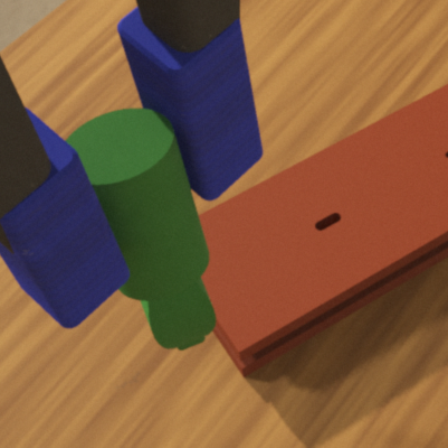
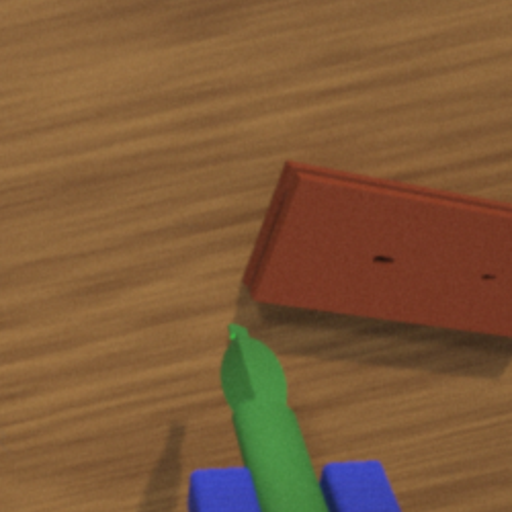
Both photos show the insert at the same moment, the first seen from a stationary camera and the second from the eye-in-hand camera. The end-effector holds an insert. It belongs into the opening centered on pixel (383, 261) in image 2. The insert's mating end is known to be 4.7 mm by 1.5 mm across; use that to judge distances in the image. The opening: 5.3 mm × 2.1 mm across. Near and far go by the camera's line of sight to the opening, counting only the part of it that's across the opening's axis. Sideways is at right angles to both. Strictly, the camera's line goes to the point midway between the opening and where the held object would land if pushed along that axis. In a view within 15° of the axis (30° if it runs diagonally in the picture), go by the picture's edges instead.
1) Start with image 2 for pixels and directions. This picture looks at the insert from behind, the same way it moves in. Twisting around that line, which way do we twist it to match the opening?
Counterclockwise.

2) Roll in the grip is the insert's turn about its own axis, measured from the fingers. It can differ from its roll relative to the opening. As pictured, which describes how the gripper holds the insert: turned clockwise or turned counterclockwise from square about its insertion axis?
It's held turned clockwise from square.

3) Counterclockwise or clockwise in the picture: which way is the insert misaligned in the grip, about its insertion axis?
clockwise

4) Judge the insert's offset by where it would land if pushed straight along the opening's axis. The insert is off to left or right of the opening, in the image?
Left

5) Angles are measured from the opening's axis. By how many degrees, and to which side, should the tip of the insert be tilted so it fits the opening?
7° to the left

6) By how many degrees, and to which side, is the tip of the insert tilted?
7° to the right
